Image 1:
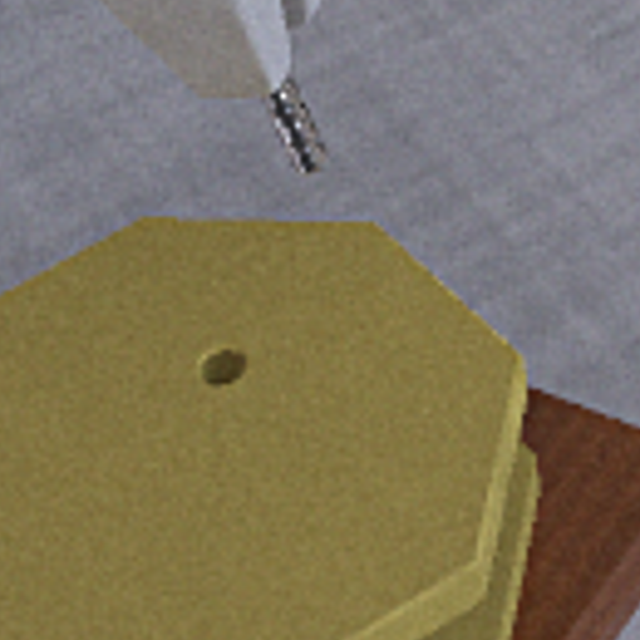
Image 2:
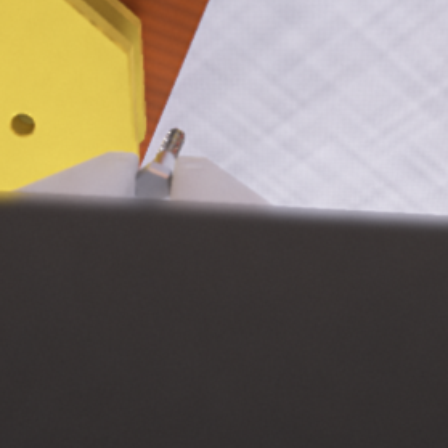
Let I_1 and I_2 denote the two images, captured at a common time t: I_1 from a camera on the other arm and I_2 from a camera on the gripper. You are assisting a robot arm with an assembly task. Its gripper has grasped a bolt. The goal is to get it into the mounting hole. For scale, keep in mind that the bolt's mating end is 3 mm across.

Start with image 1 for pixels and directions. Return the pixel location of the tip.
(311, 161)
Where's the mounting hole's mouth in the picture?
(222, 365)
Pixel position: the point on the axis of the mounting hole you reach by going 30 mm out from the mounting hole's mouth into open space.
(130, 44)
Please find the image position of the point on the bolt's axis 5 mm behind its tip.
(291, 119)
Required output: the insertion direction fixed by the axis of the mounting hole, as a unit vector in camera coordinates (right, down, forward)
[0.16, 0.62, 0.77]
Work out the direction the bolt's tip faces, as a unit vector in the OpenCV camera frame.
[0.32, 0.53, 0.78]
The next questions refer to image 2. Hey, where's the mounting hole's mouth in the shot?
(22, 125)
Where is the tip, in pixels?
(176, 136)
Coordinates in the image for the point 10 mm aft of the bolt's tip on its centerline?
(164, 161)
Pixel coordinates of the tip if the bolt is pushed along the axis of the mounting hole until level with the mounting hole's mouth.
(176, 135)
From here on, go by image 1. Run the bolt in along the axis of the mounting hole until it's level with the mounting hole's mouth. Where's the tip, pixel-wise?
(312, 165)
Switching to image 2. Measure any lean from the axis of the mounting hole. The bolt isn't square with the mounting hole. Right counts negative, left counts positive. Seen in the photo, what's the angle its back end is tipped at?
9°
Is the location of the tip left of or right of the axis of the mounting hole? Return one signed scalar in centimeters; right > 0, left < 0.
2.23
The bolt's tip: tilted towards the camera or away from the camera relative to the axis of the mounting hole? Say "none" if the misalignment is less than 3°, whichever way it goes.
Away
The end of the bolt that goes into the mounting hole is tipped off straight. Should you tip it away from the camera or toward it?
toward
